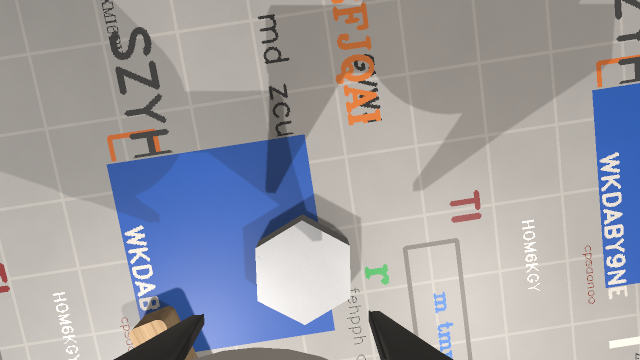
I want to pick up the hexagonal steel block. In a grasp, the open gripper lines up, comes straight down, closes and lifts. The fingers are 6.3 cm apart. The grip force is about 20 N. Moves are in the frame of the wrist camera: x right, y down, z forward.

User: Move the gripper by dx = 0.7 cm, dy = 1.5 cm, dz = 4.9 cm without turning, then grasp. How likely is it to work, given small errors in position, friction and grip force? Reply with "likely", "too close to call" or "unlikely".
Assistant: unlikely

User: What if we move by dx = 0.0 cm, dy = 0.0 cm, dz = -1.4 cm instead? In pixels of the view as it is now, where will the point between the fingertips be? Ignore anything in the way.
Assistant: [283, 330]

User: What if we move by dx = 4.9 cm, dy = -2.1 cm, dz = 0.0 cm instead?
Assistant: [415, 262]

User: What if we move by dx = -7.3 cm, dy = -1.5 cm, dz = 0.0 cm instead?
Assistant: [97, 278]

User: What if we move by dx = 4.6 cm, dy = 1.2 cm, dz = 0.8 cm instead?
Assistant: [401, 341]

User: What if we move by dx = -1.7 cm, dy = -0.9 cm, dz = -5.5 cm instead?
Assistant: [198, 357]
